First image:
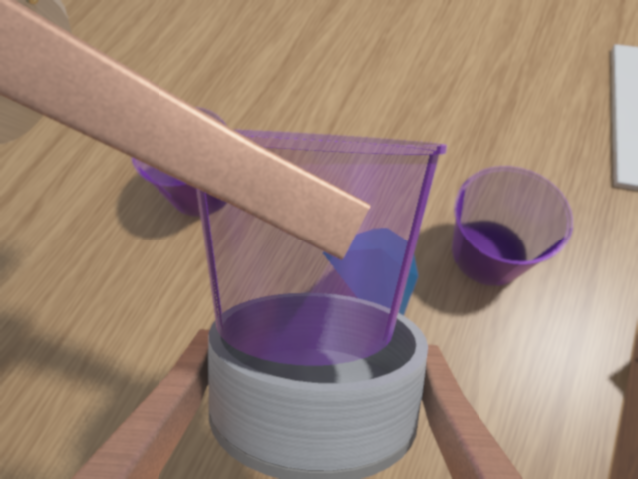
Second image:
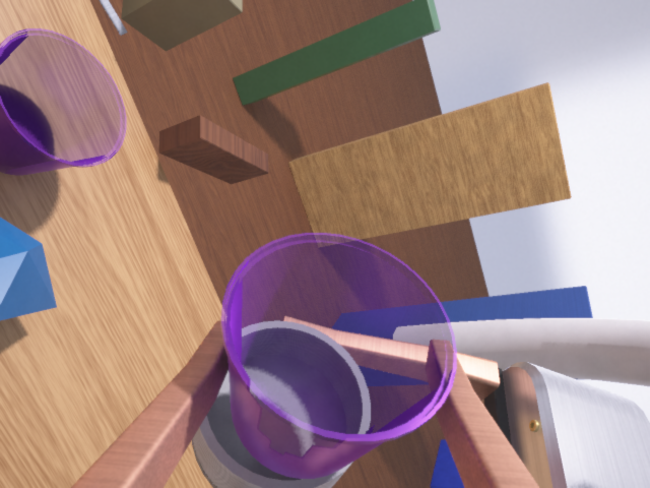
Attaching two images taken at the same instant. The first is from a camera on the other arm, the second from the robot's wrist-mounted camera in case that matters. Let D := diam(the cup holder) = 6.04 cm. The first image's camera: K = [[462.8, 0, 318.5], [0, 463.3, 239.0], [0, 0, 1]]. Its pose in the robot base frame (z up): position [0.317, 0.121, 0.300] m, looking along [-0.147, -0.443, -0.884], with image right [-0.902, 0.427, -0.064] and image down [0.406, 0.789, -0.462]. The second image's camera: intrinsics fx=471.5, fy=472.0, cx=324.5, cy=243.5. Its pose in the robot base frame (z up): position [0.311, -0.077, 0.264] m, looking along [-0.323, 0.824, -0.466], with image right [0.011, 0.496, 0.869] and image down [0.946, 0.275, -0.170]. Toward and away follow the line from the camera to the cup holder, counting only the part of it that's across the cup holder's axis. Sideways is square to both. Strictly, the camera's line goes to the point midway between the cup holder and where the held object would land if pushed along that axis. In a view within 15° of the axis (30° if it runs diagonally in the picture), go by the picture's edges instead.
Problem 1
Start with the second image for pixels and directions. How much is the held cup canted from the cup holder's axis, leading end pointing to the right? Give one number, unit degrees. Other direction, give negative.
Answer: 0
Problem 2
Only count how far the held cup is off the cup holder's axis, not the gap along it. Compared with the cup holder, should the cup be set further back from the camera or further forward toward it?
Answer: Further back
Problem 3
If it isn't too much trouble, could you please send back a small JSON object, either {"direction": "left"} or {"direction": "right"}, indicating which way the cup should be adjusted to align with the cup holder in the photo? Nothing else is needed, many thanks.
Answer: {"direction": "left"}
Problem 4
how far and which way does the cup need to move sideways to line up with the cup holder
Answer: 6.5 mm left
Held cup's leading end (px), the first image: (305, 321)
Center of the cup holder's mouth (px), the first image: (318, 331)
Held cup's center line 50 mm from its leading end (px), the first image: (314, 151)
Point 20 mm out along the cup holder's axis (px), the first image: (322, 270)
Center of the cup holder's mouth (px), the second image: (286, 395)
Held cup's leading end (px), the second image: (302, 403)
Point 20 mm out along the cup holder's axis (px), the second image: (298, 369)
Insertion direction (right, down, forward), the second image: [-0.25, 0.67, 0.69]
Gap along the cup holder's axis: 5.5 mm
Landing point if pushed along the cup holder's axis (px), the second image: (299, 409)
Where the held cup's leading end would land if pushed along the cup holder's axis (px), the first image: (304, 338)
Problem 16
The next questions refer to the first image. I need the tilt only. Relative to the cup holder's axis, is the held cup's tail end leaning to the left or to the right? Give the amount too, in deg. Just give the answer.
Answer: 0°
